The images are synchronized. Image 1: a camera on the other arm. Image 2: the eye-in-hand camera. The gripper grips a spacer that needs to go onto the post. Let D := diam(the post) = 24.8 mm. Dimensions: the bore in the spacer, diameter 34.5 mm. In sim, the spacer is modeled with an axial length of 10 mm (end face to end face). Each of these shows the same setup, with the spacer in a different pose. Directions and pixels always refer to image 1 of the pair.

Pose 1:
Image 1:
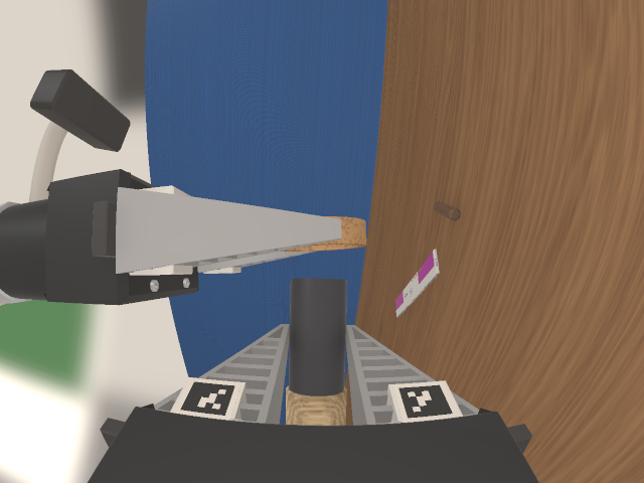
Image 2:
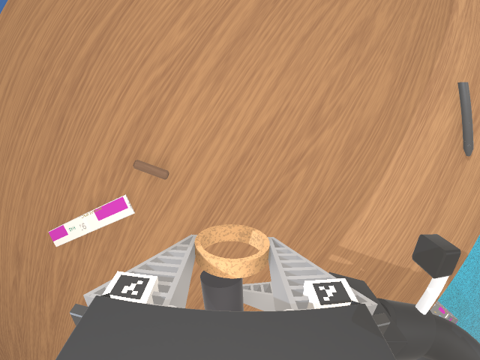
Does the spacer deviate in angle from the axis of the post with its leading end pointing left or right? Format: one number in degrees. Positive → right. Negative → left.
+3
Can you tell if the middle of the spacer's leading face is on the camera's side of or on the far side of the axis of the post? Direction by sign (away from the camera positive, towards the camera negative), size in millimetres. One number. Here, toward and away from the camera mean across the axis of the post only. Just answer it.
-6.9
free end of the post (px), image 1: [318, 279]
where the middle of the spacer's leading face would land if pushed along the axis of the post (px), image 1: [318, 279]
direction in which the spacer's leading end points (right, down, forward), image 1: [0.04, 1.00, -0.07]

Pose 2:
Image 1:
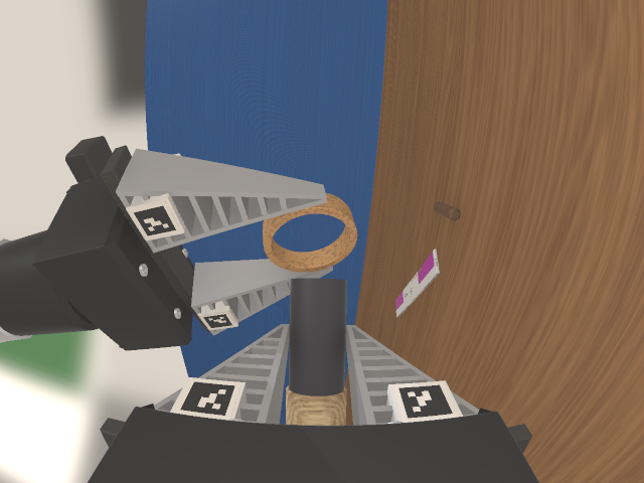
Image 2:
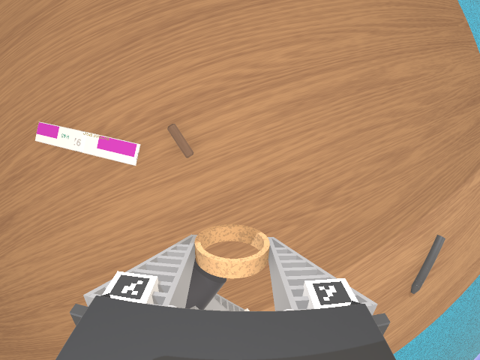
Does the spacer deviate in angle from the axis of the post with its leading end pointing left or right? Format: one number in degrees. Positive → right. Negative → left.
+9
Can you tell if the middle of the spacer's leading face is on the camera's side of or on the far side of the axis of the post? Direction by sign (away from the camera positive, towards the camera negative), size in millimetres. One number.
-5.5
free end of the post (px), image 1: [318, 279]
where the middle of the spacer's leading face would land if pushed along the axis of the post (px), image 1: [310, 279]
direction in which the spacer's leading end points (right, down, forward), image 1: [0.14, 0.74, -0.66]

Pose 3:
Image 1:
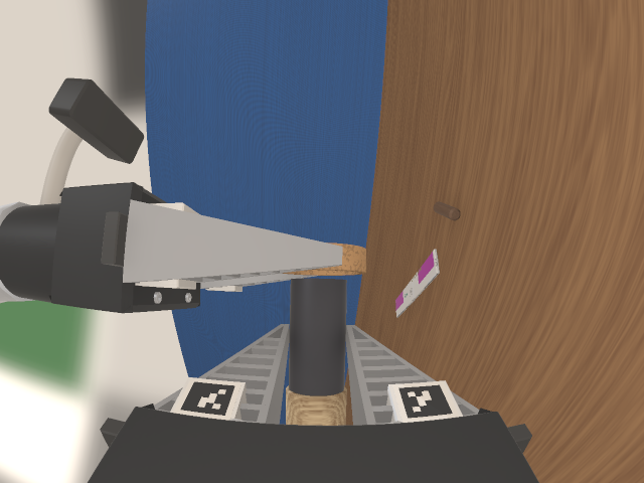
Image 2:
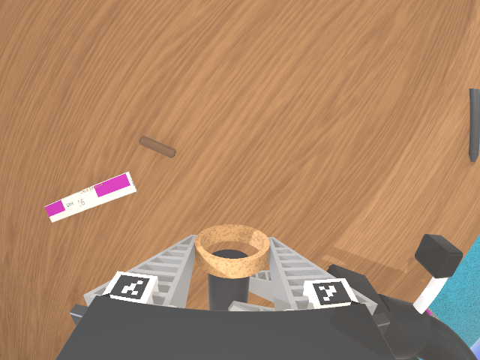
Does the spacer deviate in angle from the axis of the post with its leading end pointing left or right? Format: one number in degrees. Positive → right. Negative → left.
0
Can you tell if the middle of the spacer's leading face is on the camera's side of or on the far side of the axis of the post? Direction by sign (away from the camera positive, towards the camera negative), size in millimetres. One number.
-1.4
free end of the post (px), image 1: [318, 279]
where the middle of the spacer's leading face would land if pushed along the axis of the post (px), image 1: [319, 279]
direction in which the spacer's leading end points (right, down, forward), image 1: [-0.02, 0.99, -0.15]

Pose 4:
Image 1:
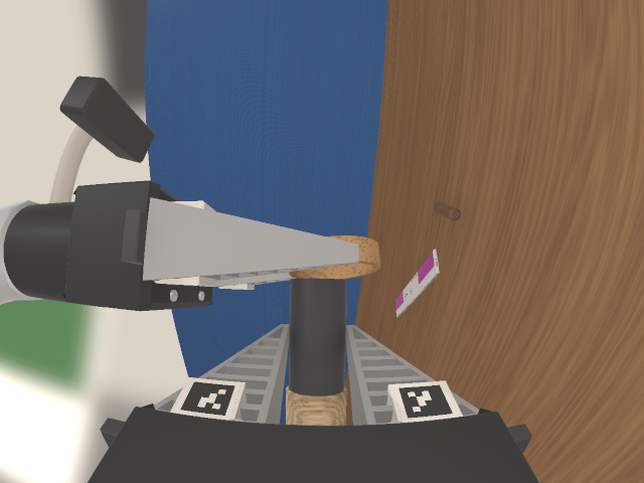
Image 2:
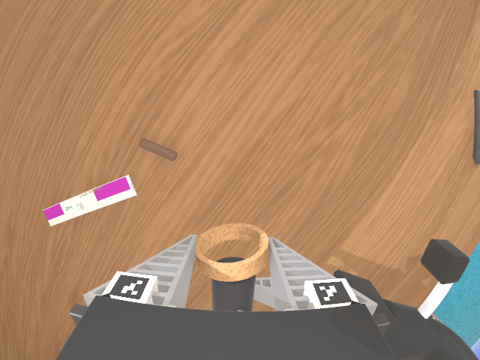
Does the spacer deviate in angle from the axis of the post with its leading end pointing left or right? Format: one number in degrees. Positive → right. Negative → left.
+5
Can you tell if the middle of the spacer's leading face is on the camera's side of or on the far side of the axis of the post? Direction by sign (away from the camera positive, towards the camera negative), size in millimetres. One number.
+0.6
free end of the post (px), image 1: [318, 279]
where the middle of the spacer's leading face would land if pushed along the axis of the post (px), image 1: [334, 280]
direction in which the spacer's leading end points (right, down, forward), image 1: [0.06, 0.96, -0.28]

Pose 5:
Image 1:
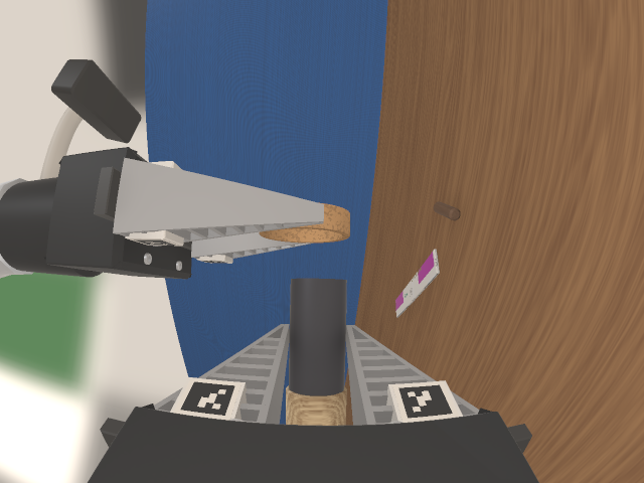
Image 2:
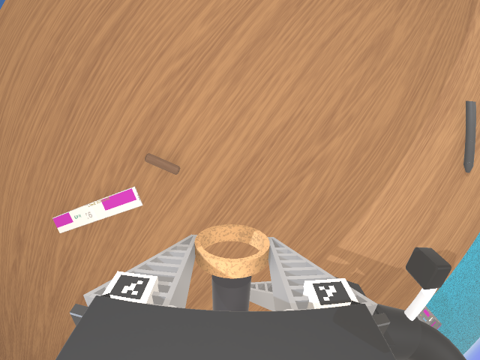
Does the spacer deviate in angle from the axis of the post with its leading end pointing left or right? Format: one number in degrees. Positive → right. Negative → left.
0
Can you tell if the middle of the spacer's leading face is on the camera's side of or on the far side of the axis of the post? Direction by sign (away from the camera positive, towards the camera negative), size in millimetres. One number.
+0.5
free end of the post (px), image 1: [318, 279]
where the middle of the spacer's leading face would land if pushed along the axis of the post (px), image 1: [303, 279]
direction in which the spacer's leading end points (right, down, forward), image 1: [-0.02, 0.99, -0.15]

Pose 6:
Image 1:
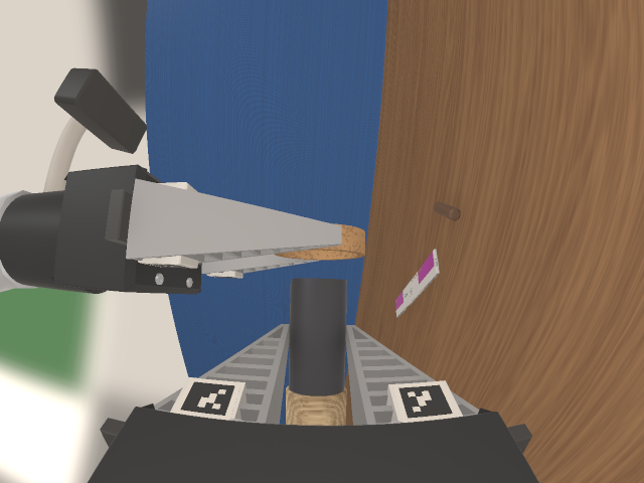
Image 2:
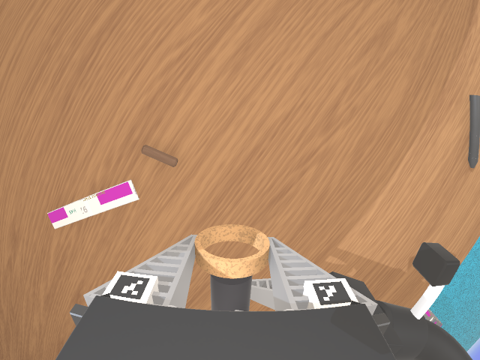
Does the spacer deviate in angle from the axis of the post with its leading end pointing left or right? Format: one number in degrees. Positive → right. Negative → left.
0
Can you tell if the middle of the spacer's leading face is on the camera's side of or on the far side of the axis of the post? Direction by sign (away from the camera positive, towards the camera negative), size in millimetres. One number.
0.0
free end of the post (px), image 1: [318, 279]
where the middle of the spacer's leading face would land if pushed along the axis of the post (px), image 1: [318, 279]
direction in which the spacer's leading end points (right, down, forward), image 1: [-0.02, 0.99, -0.15]
